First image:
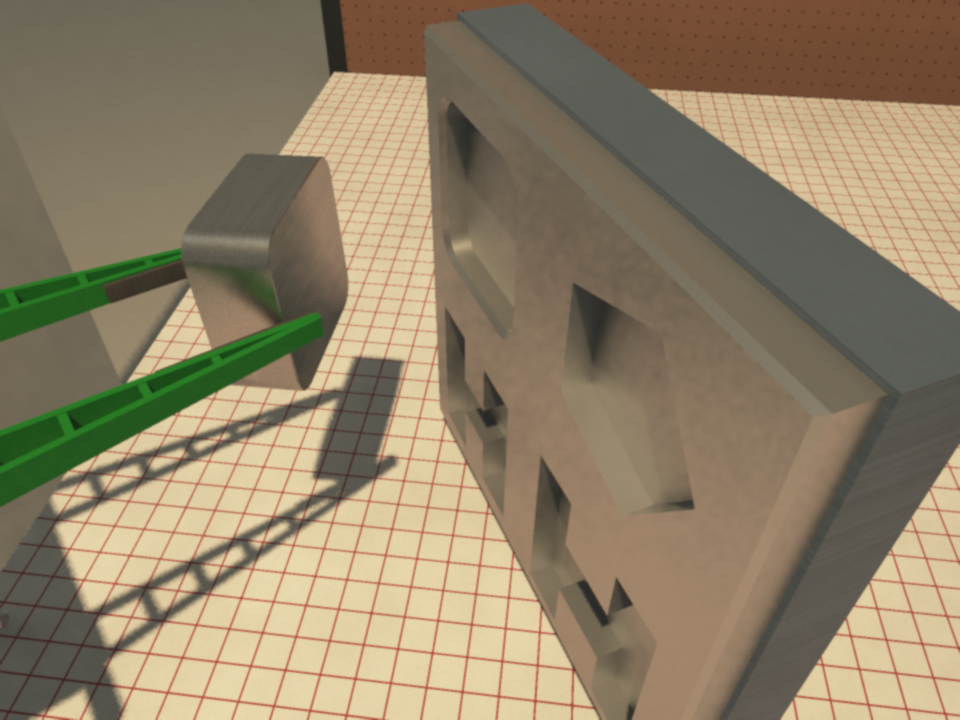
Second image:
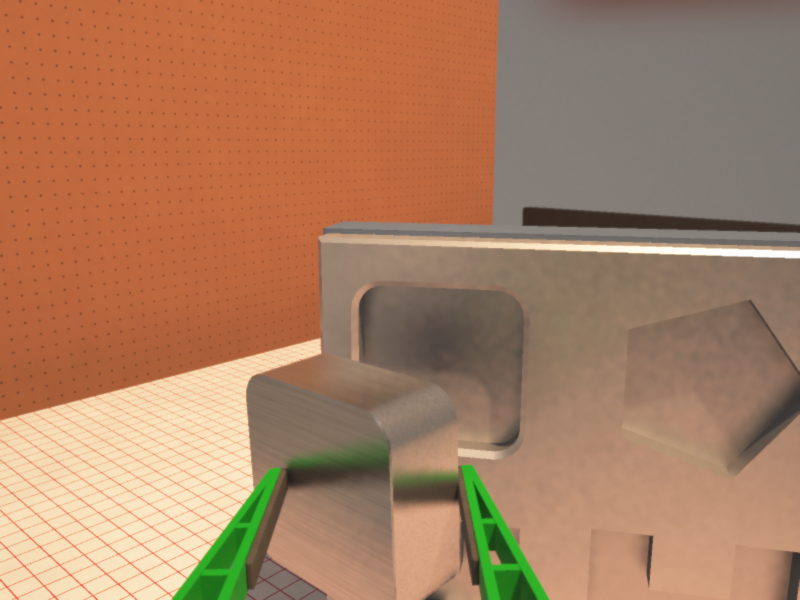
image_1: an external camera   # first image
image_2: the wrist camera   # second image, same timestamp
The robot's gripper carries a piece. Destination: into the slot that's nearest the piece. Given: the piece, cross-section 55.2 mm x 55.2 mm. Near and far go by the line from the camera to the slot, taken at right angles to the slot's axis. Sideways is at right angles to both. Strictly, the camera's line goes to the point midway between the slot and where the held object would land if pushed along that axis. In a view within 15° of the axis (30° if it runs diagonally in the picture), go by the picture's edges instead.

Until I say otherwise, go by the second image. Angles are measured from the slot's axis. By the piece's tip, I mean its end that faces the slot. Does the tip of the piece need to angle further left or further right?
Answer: Further left
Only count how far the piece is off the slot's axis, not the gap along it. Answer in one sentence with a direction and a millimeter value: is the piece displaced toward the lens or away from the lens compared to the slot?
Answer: It is displaced 13.1 mm away from the lens.
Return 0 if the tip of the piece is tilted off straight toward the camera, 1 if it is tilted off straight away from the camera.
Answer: 0
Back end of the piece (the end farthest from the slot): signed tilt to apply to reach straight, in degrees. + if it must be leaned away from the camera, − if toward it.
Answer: -17°
